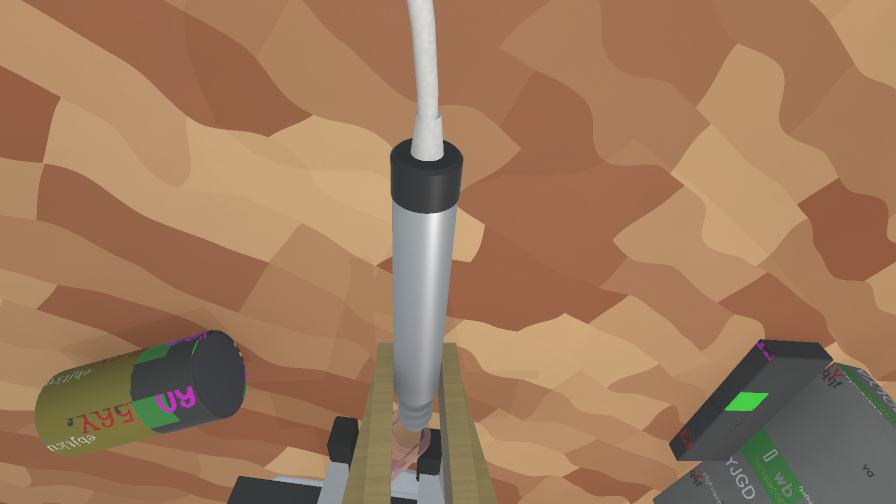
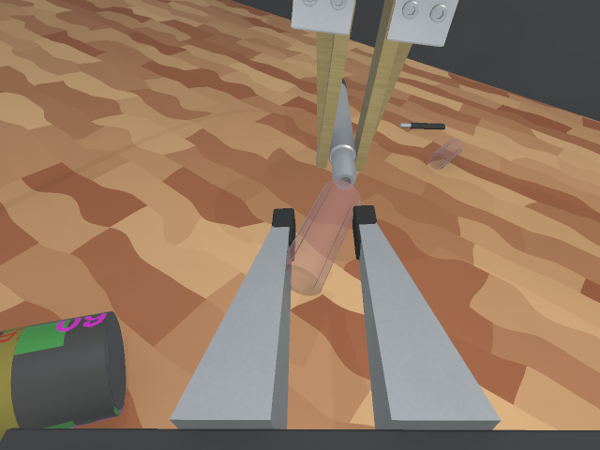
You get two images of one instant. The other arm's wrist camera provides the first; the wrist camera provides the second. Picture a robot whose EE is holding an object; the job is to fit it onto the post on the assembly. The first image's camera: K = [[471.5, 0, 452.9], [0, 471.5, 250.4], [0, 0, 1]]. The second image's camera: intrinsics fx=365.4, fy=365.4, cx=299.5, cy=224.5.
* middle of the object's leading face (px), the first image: (408, 431)
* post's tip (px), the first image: (414, 419)
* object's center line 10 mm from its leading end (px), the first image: (394, 445)
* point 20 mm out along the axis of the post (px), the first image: (413, 455)
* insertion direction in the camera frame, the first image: [0.08, -0.75, -0.66]
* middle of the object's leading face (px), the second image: (341, 195)
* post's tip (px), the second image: (344, 182)
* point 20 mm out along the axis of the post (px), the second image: (349, 223)
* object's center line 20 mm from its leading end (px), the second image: (320, 237)
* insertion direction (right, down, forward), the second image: [0.02, -0.71, 0.71]
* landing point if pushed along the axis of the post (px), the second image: (340, 182)
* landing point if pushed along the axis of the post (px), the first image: (409, 418)
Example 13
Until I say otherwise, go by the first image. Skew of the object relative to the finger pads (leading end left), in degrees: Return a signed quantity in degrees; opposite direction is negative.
-21
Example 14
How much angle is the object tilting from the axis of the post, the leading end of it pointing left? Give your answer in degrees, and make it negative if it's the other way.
-21
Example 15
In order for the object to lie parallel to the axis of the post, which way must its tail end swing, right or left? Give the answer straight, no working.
right
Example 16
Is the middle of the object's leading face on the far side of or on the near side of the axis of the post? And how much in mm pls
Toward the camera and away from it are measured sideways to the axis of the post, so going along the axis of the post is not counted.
0 mm
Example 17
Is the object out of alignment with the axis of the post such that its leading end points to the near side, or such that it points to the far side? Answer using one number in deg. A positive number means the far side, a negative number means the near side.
-4
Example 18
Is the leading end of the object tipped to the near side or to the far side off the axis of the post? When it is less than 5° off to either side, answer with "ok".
ok
